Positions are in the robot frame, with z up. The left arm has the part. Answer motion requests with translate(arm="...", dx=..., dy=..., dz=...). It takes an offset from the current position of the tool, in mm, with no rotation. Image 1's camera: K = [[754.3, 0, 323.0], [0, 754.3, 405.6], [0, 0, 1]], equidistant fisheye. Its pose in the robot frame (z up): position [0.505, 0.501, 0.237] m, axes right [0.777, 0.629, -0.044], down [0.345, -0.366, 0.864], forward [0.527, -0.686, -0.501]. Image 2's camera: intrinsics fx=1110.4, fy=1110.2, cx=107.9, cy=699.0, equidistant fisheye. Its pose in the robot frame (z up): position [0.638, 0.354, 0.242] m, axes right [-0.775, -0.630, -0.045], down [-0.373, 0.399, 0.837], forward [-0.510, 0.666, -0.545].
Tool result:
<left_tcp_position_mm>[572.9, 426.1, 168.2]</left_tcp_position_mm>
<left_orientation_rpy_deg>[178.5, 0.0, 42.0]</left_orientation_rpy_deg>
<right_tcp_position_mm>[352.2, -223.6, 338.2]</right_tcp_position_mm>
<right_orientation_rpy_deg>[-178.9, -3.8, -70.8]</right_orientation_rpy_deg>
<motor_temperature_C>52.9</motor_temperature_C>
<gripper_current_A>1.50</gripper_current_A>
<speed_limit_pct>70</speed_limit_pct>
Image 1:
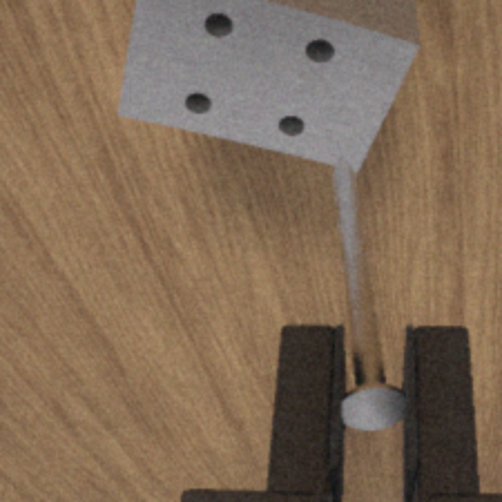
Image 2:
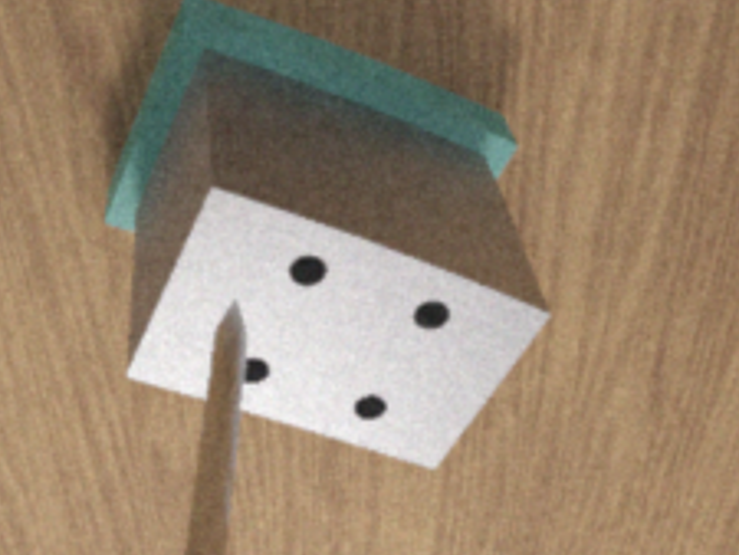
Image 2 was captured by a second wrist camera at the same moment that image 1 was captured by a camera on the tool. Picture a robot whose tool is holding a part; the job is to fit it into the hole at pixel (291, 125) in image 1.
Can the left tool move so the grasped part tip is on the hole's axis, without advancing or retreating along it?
translate(arm="left", dx=-8.9, dy=-6.7, dz=0.0)
